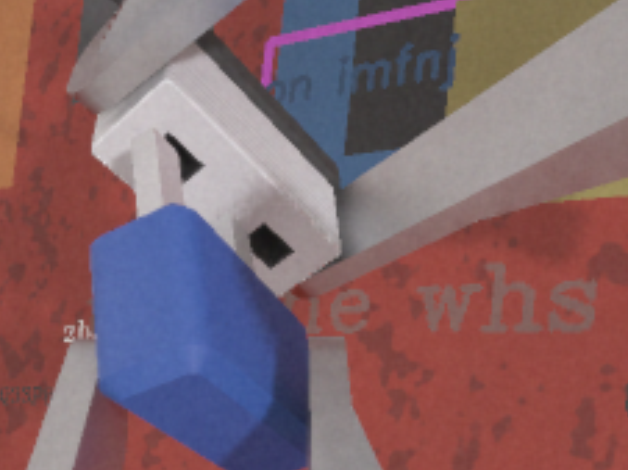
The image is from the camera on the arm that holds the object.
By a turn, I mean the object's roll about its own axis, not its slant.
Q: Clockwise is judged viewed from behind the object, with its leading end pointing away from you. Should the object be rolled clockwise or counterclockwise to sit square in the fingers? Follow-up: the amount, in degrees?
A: Clockwise, 25°
